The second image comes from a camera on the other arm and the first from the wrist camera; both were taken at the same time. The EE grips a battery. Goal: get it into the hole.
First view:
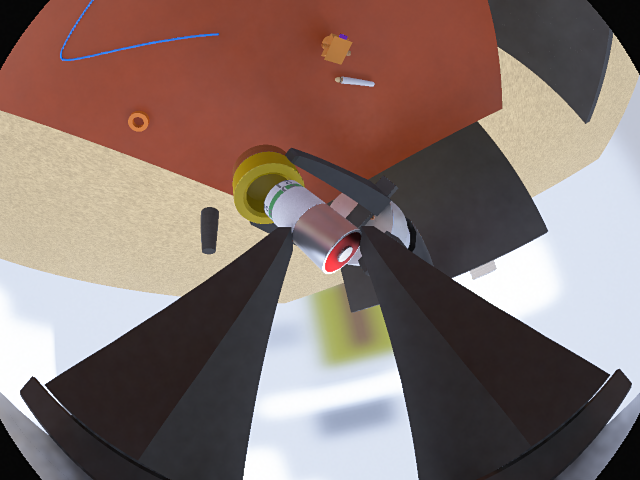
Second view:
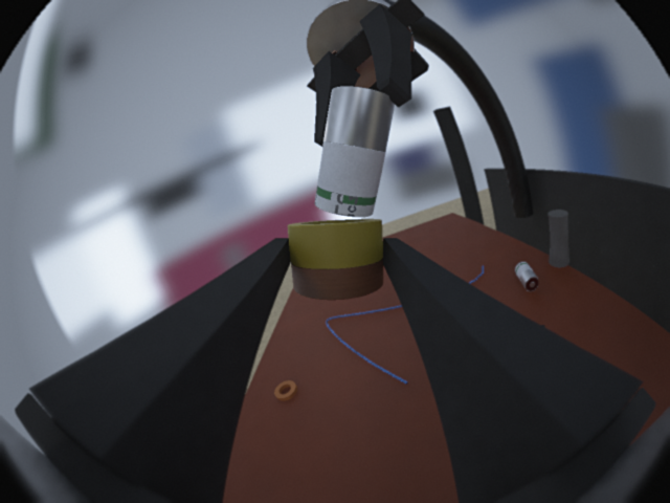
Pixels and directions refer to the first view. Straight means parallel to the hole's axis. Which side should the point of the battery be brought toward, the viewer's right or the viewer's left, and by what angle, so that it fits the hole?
The viewer's right, 20°

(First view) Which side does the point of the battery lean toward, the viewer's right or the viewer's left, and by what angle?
The viewer's left, 20°

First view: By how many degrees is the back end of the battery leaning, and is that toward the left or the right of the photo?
20°, toward the right.

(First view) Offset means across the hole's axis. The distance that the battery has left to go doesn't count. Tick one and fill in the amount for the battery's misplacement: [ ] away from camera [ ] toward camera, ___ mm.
Away from camera, 1.2 mm

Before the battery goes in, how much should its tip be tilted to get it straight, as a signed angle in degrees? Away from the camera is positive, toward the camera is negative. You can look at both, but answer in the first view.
+5°

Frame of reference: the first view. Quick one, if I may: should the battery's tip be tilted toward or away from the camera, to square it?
Away

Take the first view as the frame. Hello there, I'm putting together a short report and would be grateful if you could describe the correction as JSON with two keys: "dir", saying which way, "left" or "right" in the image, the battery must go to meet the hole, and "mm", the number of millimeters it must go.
{"dir": "left", "mm": 6.6}

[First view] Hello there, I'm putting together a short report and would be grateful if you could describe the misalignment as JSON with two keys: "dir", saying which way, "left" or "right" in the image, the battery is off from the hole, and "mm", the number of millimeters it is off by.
{"dir": "right", "mm": 6.6}
